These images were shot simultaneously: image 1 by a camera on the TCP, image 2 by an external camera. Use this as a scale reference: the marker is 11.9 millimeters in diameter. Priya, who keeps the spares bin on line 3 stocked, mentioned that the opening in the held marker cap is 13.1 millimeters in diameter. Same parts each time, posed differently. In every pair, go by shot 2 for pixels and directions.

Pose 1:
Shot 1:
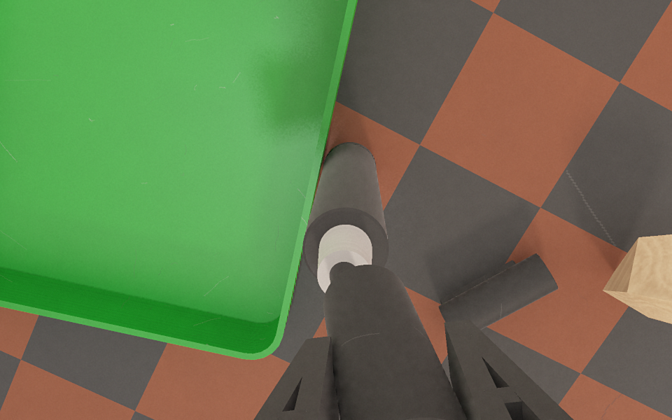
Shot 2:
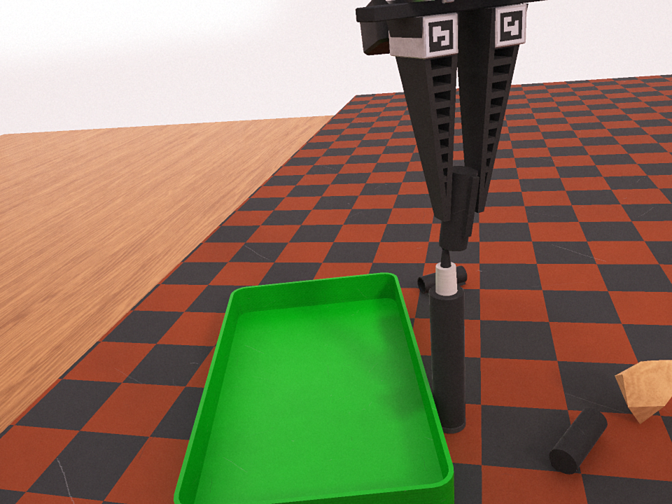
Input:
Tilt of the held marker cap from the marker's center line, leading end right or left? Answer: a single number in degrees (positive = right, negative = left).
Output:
-8
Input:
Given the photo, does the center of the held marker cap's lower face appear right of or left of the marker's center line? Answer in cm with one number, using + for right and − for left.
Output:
+0.4
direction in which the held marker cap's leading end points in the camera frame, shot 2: [-0.03, 0.91, 0.42]

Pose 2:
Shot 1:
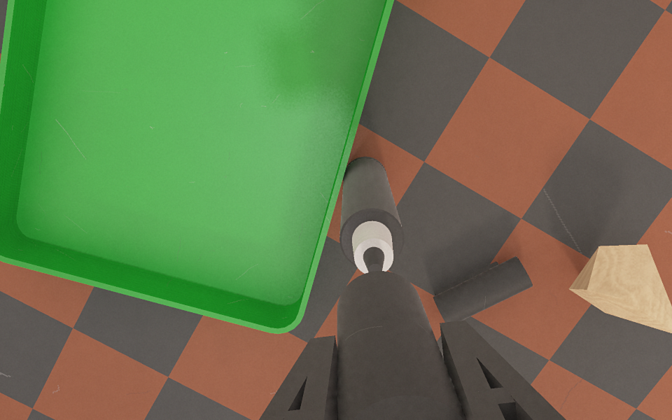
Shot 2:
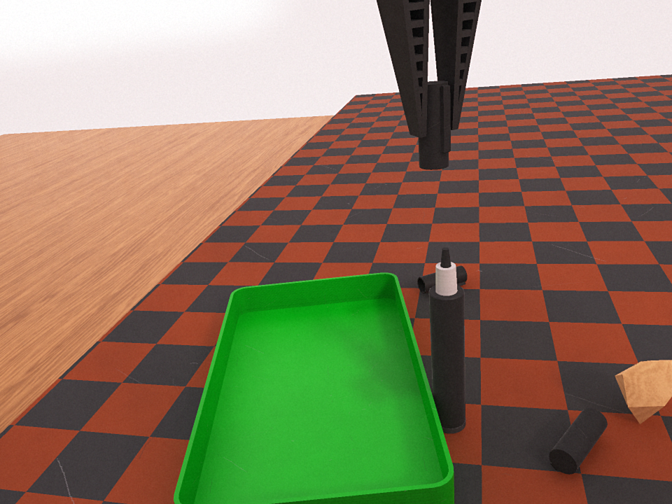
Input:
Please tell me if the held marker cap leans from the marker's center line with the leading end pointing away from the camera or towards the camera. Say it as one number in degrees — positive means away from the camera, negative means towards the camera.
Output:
-2
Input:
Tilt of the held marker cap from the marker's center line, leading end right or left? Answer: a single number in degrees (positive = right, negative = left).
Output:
0
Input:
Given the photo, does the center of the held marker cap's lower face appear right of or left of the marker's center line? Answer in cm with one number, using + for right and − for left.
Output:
-0.5
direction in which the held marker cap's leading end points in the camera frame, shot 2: [0.08, 0.93, 0.37]

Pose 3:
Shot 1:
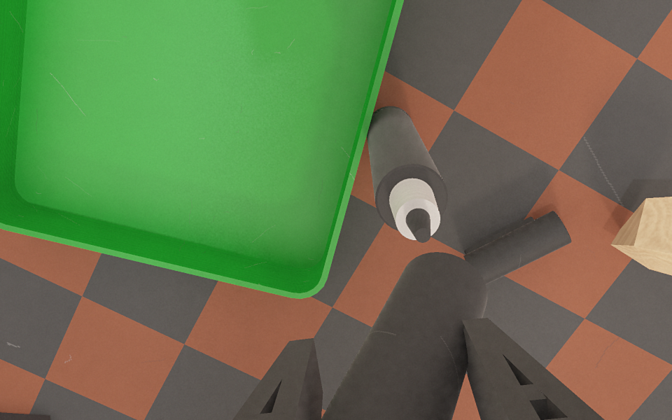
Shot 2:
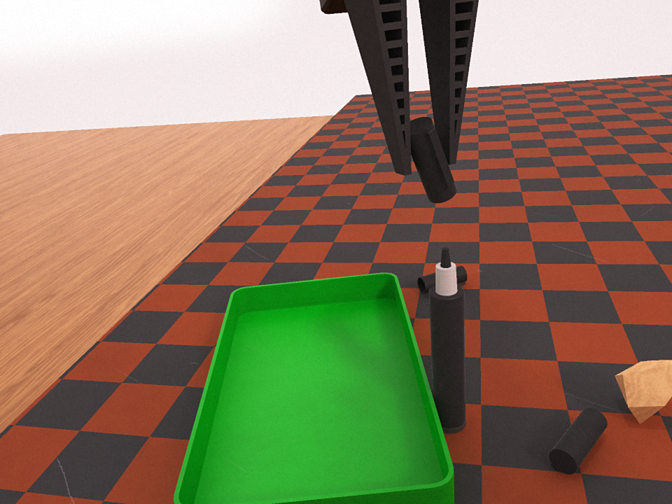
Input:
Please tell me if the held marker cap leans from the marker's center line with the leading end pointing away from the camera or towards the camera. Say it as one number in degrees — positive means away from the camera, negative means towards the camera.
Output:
+16
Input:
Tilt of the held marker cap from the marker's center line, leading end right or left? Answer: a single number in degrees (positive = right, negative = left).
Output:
+15
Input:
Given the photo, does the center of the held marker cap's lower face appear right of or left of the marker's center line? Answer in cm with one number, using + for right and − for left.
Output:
-0.1
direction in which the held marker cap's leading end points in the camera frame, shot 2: [0.40, 0.72, 0.57]
